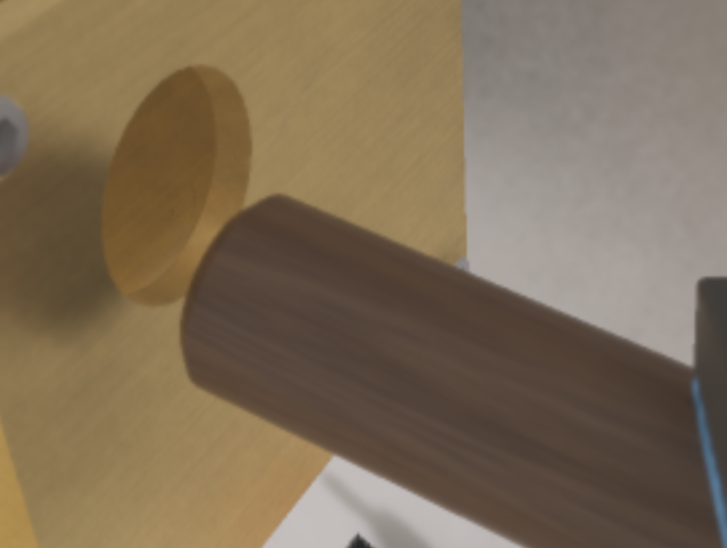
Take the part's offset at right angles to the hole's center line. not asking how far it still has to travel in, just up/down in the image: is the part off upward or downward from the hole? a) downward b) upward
a
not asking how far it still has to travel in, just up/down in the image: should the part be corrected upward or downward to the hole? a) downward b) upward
b
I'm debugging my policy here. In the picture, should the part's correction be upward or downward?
Upward
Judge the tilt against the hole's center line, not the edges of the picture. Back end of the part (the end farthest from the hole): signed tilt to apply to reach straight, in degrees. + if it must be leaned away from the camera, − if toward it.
-7°
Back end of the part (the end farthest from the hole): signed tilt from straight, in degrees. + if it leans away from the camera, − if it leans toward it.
7°
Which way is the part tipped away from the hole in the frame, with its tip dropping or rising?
rising
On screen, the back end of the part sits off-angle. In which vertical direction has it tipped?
Down
